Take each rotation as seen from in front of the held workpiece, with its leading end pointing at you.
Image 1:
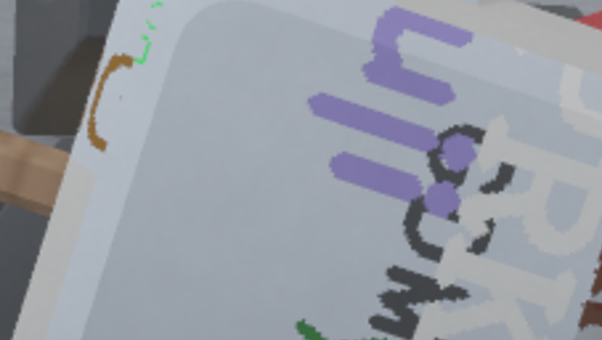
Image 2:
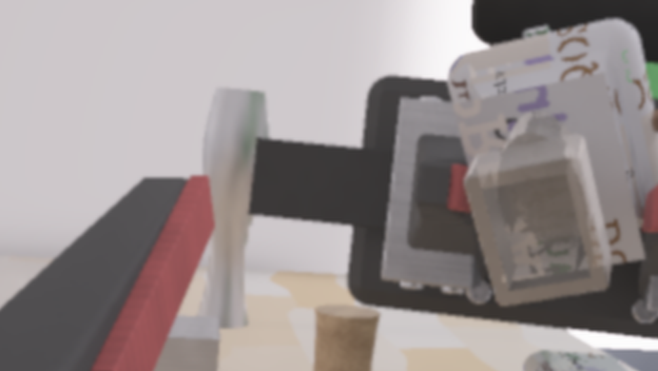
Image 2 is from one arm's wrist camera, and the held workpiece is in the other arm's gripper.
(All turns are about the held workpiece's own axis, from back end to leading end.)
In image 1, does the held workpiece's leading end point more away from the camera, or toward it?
away

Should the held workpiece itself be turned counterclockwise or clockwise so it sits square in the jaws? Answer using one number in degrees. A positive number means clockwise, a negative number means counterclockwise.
17.6
